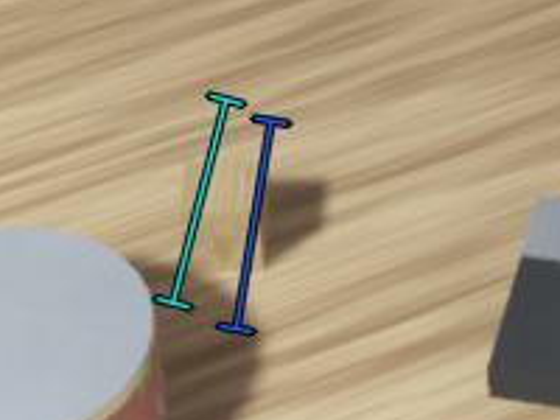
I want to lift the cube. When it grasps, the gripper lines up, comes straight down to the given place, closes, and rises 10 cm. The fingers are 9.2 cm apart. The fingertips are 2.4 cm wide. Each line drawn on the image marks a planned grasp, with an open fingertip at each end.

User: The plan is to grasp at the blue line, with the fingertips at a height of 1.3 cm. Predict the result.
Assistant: It's held firmly, and lifts cleanly.
